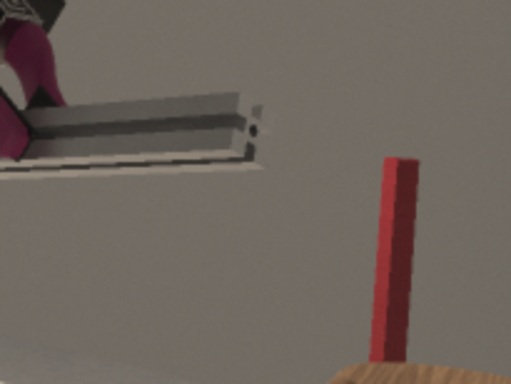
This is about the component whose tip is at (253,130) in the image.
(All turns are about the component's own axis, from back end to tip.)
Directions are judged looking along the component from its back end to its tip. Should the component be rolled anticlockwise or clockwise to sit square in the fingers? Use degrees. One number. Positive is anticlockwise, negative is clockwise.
-15.2
